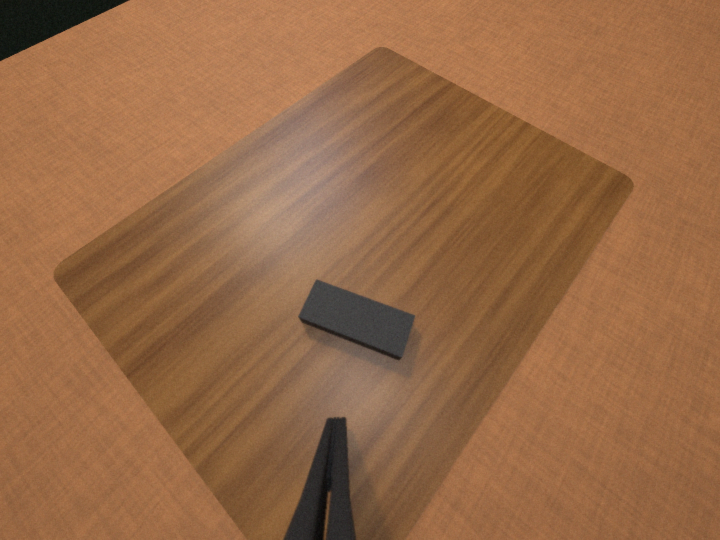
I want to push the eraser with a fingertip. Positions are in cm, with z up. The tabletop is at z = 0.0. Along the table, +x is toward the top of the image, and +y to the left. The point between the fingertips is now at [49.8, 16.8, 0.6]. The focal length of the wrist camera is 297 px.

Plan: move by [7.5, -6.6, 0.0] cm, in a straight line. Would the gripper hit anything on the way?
Yes

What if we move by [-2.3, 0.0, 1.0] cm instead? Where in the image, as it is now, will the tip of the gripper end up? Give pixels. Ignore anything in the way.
[333, 490]
